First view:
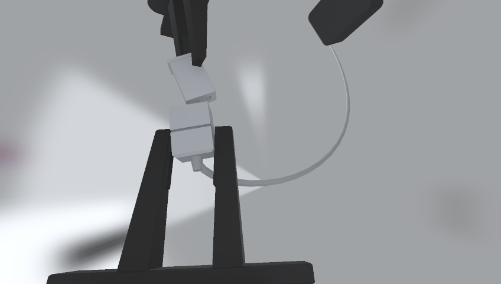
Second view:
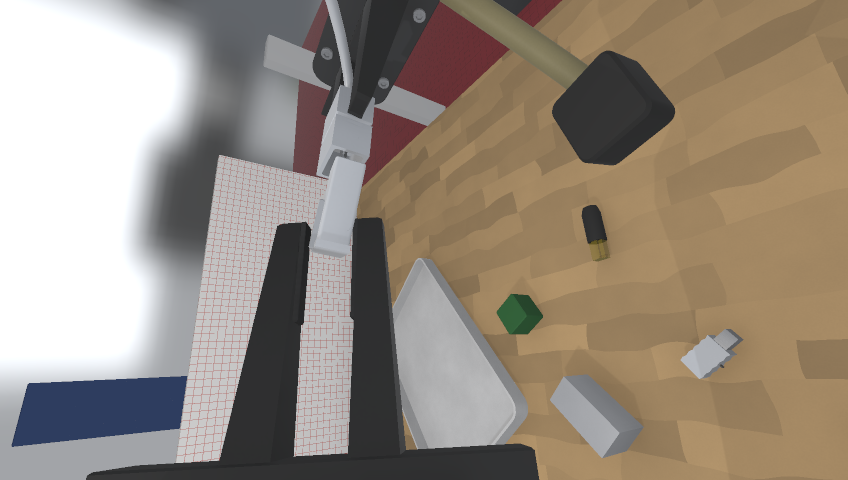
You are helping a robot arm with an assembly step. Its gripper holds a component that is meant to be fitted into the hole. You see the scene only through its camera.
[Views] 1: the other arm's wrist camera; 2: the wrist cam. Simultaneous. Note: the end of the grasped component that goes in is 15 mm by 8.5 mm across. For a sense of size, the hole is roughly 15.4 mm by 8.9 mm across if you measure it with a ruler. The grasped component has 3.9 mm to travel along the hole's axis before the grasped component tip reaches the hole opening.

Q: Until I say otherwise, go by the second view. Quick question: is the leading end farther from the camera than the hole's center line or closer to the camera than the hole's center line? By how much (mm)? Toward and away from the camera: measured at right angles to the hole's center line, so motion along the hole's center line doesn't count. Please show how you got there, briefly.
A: The second view: leading end at [347, 167], hole at [341, 166]
The first view: leading end at [202, 100], hole at [191, 109]
Let g be the gap along the axis, d the offset away from the second view's camera, and s the offset to the right in the second view
s ≈ 1.7 mm
In the second view it looks 0.1 mm out along the axis: 0.83 g + 0.56 d = 0.1
In the first view it looks 5.5 mm across the axis (right is positive): -1.0 d + 0.02 s = 5.5
Solving: g = 3.8 mm, d = -5.5 mm
Final answer: closer, 5.5 mm
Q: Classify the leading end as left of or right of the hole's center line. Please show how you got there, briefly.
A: Leading end at [347, 167], hole at [341, 166]
Gap along the axis ≈ 3.9 mm
Pushed straight in, it lands at [348, 156]
Its miss has a component of 5.9 px right
Scale that way ≈ 3.39 px/mm
Offset = 5.9 / 3.39 = 1.7 mm
Final answer: right
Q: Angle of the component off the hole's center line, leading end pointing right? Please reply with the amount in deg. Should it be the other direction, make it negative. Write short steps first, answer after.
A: Leading end at [347, 167]
20 mm back along its center line: [333, 233]
If it were straight, that would be at [339, 228]
The difference has a component of 6.2 px left
At about 3.7 px/mm, that's 6.2 / 3.7 = 1.7 mm
Its back end leans asin(1.7 / 20) = 5° that way, so its leading end points right
Final answer: 5
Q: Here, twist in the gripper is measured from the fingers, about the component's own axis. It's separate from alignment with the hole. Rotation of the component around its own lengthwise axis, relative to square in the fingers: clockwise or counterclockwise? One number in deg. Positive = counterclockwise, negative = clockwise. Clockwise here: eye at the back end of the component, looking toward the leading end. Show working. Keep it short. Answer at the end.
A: Across its leading end, its midline runs from [333, 163] to [361, 171]
Square in the fingers, that would run from [333, 165] to [361, 169]
So it's rolled about 22° clockwise
Final answer: -22
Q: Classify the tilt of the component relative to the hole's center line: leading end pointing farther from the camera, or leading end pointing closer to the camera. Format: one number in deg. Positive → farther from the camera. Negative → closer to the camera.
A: -15
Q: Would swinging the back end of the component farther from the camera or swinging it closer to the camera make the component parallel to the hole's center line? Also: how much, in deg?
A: closer, 15°
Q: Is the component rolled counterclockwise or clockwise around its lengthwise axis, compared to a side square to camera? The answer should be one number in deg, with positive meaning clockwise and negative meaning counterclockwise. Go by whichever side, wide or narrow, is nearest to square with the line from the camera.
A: 5
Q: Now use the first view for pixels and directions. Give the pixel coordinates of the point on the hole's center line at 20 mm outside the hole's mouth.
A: [187, 74]
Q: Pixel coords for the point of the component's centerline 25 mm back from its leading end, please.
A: [184, 62]
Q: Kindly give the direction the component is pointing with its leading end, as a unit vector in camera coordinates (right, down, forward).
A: [0.43, 0.85, -0.30]
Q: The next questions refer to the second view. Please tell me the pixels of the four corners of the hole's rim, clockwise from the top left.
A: [334, 148], [364, 157], [347, 182], [321, 174]
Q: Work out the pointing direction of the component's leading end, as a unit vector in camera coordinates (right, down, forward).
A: [0.17, -0.97, 0.19]
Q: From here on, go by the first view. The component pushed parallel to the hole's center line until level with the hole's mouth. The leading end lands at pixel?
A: [202, 107]
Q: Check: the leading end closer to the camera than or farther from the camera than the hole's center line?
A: closer
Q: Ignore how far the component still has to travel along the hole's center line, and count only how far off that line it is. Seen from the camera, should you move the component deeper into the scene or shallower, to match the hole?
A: Deeper
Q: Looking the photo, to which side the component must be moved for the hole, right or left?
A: Left
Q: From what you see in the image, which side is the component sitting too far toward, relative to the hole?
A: The right
